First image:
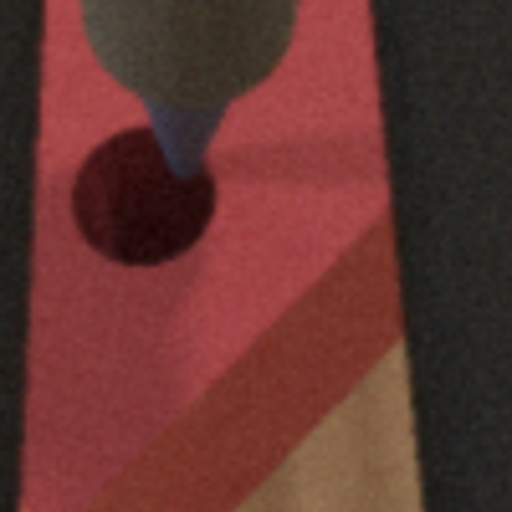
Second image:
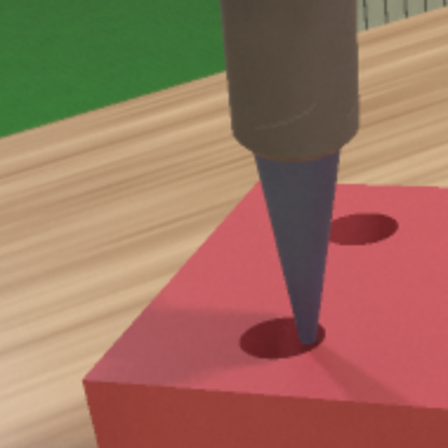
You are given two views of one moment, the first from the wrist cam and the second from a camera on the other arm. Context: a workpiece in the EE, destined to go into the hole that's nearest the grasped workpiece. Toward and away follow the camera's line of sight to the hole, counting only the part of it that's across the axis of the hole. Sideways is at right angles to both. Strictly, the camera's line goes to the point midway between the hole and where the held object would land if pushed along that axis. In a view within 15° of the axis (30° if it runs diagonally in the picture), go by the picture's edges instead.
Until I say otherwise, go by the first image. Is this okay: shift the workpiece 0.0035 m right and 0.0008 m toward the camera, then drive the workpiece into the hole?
No. That move goes the wrong way. Swing the workpiece's top 8.1° left and 3.5° away from the camera, pivoting on its tip. Move the workpiece 0.0035 m left and 0.0008 m toward the camera. Then guide it straight in.
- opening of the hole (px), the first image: (144, 195)
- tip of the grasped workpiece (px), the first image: (184, 164)
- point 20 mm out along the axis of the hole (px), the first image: (95, 85)
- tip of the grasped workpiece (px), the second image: (308, 339)
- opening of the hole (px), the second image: (282, 337)
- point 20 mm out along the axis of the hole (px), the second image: (259, 175)
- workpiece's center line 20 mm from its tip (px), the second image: (299, 186)
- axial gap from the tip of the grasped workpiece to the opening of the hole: 0.0003 m
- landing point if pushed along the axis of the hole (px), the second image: (308, 341)
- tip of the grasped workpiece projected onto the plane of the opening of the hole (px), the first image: (185, 166)

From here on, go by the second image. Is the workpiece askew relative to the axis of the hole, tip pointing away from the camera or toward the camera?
away

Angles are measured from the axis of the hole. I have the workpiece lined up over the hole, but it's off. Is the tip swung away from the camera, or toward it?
Away from the camera.
